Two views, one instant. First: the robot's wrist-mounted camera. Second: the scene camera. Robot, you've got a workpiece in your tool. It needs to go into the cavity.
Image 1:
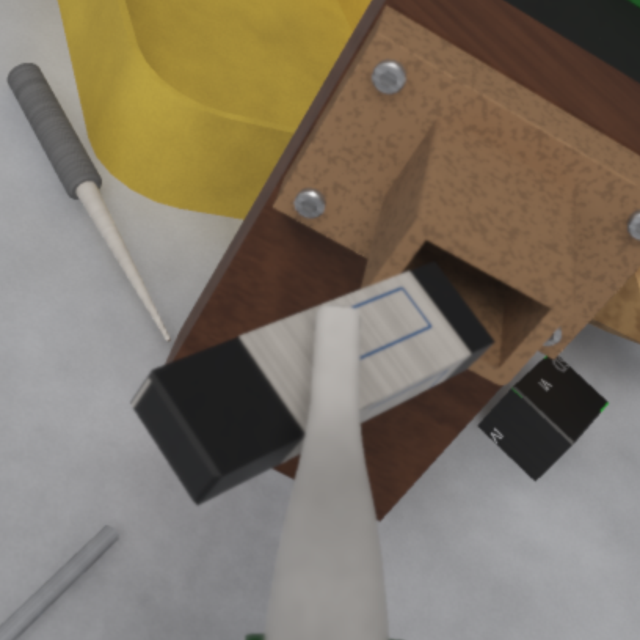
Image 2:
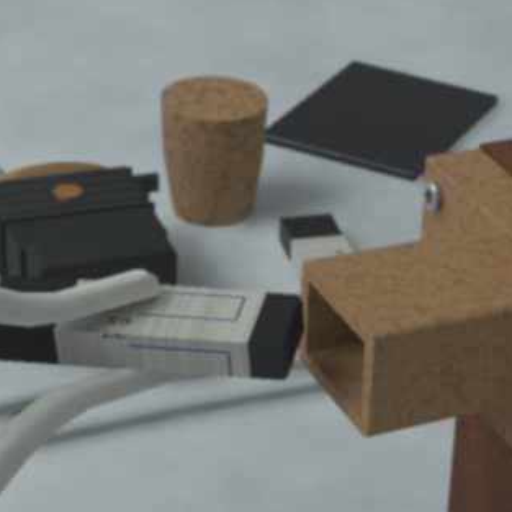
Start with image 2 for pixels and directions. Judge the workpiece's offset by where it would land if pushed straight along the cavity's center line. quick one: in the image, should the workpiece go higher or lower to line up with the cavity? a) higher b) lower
b

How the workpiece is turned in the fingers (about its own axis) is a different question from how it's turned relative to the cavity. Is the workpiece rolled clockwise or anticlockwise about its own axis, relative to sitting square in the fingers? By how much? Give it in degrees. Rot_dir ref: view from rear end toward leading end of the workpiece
23 degrees clockwise

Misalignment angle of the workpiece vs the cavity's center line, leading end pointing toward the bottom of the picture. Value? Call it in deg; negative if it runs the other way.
+15

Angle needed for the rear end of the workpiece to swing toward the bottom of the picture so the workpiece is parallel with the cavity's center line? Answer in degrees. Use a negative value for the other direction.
+15

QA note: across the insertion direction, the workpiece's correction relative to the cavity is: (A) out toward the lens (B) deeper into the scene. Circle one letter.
A

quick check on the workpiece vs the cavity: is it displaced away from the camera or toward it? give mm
away from the camera, 0.9 mm

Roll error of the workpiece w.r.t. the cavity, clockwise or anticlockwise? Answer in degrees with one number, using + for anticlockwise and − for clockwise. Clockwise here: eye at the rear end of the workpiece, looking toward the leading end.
-4

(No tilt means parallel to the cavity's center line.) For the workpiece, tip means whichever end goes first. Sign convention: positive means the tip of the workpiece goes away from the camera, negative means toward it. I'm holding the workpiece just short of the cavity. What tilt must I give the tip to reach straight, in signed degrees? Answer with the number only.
33

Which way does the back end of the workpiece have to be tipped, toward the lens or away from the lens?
Toward the lens
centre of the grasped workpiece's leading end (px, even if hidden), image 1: (453,314)
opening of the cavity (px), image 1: (463,306)
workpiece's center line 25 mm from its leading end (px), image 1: (341,364)
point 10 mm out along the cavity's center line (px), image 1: (458,346)
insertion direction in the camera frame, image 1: [0.16, -0.62, 0.77]
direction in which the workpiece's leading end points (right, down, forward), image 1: [0.67, -0.28, 0.69]
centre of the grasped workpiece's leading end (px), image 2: (295,337)
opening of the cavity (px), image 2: (334,348)
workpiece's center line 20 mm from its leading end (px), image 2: (182,329)
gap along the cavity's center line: 6.3 mm
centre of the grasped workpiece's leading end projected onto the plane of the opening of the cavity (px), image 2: (328,330)
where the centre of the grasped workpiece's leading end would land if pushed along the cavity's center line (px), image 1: (457,289)
